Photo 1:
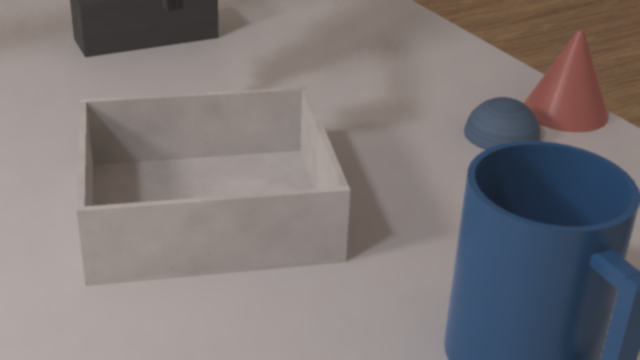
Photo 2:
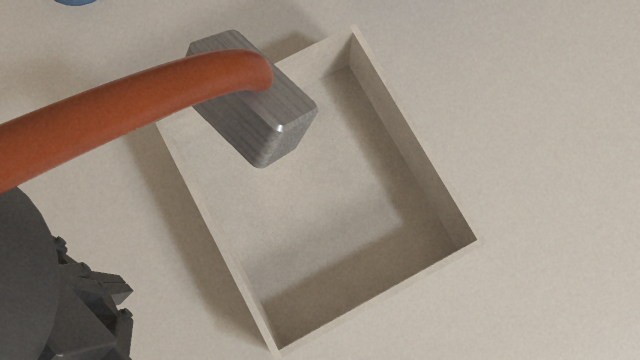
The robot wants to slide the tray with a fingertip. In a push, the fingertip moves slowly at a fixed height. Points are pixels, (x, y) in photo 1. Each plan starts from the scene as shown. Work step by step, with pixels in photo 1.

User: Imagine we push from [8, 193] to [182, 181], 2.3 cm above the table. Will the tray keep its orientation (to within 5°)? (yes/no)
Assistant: Center of mass: [206, 187]
The line of the push goes through the center of mass.
That leaves almost no lever to turn it.
Answer: yes

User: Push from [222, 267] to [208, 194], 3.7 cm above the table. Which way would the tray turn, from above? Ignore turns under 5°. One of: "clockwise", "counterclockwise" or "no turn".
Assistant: Center of mass: [206, 187]
Looking along the push, its line passes 0.2 cm left of the center of mass.
That leaves almost no lever to turn it.
Answer: no turn

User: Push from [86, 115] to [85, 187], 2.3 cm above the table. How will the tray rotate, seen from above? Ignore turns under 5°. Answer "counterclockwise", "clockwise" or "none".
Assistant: Center of mass: [206, 187]
Looking along the push, its line passes 7.2 cm right of the center of mass.
Pushing on the right turns it counterclockwise.
Answer: counterclockwise

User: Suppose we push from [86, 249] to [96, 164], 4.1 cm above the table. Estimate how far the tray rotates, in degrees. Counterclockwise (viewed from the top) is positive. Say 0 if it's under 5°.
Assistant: Center of mass: [206, 187]
Looking along the push, its line passes 6.4 cm left of the center of mass.
Pushing on the left turns it clockwise.
Answer: -28

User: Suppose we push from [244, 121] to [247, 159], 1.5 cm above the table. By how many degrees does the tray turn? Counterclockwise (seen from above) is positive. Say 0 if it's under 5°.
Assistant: Center of mass: [206, 187]
Looking along the push, its line passes 2.6 cm left of the center of mass.
Pushing on the left turns it clockwise.
Answer: -8
